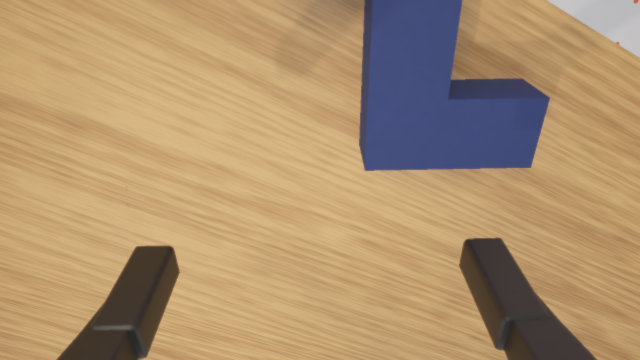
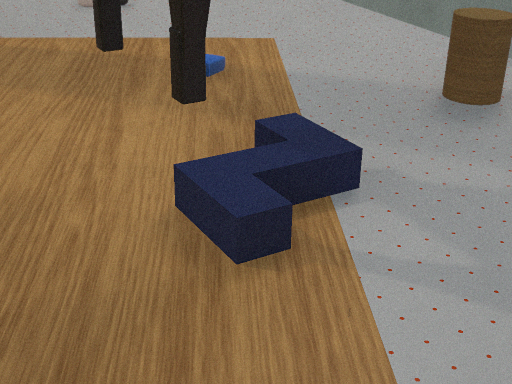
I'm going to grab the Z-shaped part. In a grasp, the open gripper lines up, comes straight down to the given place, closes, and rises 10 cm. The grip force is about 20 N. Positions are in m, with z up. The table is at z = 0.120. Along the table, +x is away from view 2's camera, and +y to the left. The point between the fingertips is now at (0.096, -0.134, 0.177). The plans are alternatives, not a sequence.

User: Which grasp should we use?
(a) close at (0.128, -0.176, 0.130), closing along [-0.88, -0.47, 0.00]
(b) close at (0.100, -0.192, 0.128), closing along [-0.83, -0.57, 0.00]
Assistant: (b)

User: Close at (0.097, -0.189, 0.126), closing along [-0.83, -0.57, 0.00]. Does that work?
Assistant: Yes.

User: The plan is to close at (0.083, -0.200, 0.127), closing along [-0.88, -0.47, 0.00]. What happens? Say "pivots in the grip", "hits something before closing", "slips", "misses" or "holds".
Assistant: holds
